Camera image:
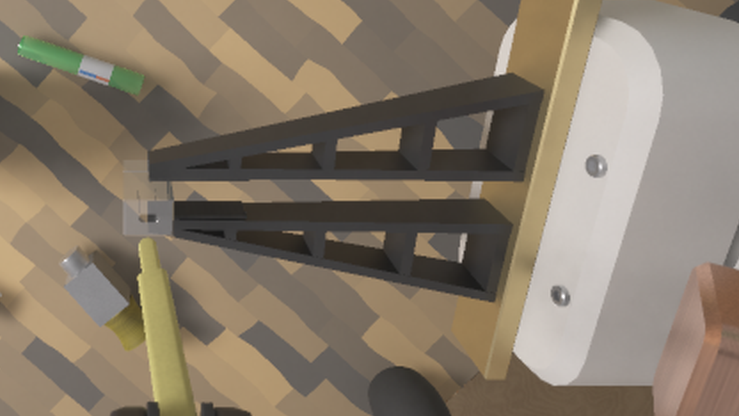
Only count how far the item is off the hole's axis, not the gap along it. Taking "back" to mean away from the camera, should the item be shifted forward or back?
back

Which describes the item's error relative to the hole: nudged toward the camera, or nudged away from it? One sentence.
It's nudged toward the camera.

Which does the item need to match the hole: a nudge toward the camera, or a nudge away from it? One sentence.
It needs a nudge away from the camera.

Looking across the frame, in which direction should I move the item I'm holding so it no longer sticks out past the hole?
To the right.

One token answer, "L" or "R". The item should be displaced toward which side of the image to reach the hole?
R

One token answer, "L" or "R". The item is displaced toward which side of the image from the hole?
L

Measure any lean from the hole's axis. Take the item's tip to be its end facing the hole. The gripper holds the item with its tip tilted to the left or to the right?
The tip is tilted to the left.

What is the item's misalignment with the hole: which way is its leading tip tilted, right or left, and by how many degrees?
Left, 3 degrees

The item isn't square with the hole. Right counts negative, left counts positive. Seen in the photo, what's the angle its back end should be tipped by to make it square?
3°
